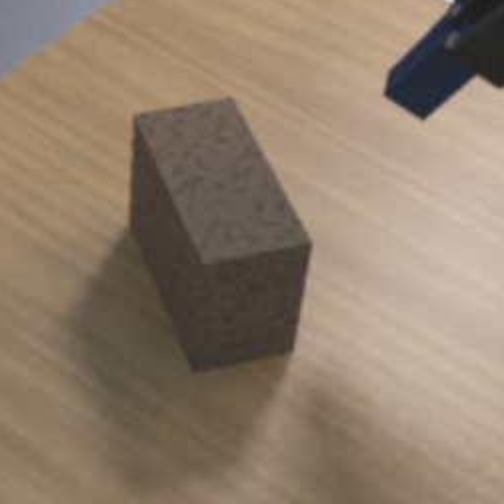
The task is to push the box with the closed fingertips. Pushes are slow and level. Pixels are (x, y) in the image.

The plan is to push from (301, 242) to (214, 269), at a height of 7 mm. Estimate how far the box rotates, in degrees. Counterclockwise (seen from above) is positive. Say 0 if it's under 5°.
0
